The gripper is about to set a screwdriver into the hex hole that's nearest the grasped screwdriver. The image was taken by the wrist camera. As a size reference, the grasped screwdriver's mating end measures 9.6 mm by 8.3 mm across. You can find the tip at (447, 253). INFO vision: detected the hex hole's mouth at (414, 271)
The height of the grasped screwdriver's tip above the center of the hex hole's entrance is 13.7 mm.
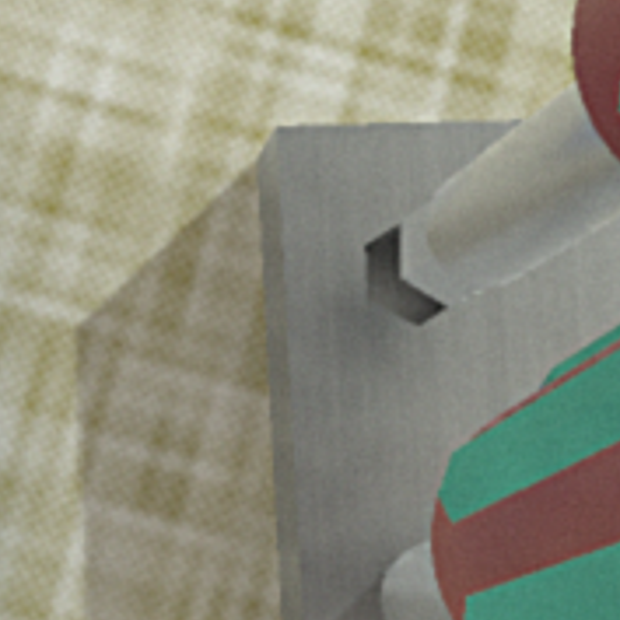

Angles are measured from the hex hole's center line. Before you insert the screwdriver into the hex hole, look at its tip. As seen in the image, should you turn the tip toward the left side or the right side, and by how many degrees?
The right side, 5 degrees
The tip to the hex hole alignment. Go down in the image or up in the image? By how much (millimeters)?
1.2 mm up
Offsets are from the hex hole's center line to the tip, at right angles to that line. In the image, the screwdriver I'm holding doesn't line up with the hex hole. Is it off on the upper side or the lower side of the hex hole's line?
lower
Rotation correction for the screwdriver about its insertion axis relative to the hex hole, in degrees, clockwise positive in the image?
-3
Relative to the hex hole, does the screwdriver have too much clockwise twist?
Yes.
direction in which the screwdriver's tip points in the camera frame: [-0.12, 0.17, 0.98]
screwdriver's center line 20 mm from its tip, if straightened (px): (501, 201)
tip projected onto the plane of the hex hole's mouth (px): (416, 284)
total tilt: 5 degrees
